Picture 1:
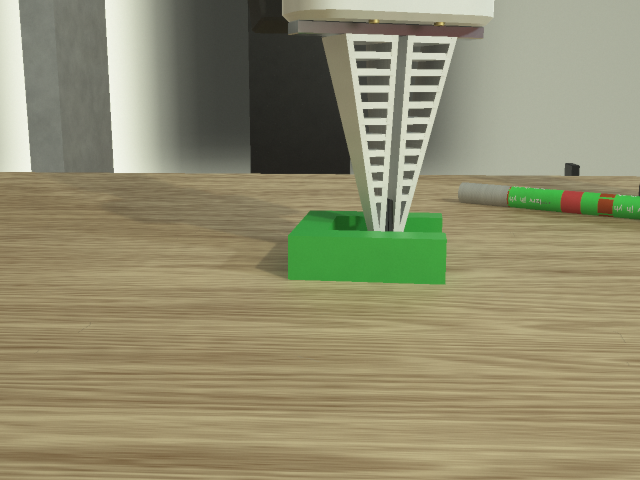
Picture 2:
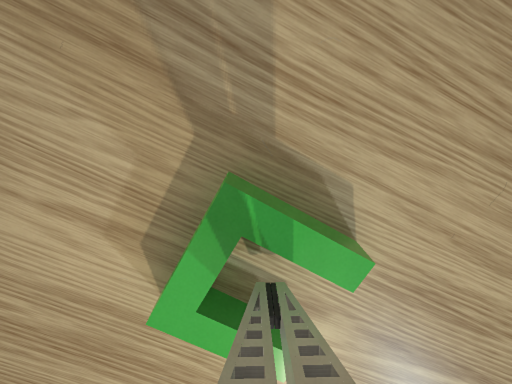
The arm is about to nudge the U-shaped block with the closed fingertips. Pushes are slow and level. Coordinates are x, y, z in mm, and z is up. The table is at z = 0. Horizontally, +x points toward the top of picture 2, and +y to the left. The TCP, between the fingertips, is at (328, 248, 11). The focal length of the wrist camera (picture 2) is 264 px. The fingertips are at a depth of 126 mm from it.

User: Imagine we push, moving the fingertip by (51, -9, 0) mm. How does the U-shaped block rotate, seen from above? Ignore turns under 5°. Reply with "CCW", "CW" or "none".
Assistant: CCW
